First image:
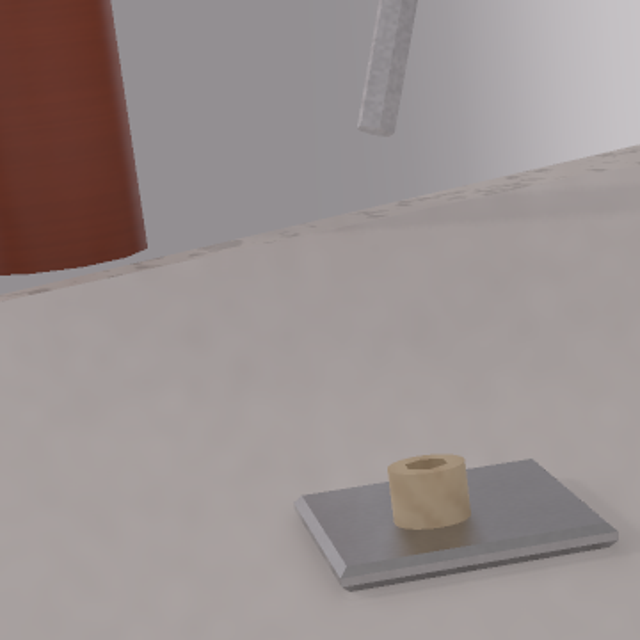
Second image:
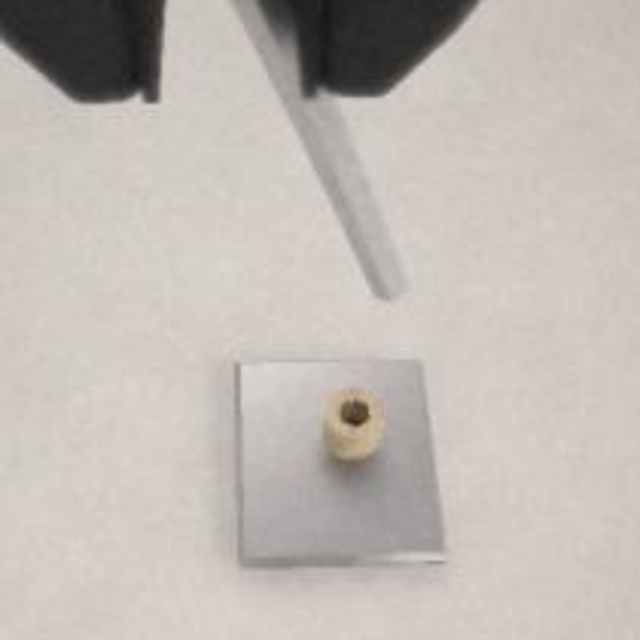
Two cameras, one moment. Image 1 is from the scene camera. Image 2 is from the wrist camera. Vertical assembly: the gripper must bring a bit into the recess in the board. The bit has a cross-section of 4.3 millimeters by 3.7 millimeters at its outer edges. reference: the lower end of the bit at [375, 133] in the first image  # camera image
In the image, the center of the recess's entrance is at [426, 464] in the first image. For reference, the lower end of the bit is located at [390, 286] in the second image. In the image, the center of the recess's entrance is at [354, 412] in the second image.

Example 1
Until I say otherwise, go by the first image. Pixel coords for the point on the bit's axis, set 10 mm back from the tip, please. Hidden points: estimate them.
[391, 39]

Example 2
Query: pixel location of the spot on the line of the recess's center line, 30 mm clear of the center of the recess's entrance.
[392, 185]

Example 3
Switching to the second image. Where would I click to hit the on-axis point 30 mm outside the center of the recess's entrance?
[378, 278]

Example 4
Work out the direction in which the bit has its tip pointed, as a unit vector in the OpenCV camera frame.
[0.33, 0.26, 0.91]

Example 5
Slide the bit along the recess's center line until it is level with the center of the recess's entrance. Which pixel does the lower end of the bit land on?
[358, 445]

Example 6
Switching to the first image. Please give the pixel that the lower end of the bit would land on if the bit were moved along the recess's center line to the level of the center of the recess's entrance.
[414, 454]

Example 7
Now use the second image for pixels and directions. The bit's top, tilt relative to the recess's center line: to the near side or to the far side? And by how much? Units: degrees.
Near side, 14.6 degrees

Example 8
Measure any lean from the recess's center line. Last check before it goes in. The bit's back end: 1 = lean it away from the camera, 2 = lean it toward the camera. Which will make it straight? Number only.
1

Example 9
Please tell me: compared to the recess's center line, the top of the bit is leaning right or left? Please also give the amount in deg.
Left, 15.8 degrees

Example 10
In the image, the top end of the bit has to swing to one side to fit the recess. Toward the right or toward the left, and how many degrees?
Toward the right, 15.8°

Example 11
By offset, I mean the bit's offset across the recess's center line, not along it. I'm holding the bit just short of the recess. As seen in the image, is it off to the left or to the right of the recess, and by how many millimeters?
To the right, 1.5 mm

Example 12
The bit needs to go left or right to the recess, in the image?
Left

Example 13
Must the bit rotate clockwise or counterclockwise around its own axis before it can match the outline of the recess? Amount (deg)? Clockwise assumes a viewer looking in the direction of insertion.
Can't tell exactly from this view: probably between 12.0 degrees clockwise and 16.0 degrees counterclockwise. A closer look or another angle would help.

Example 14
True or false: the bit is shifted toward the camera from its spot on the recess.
True

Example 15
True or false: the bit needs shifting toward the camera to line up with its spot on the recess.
False
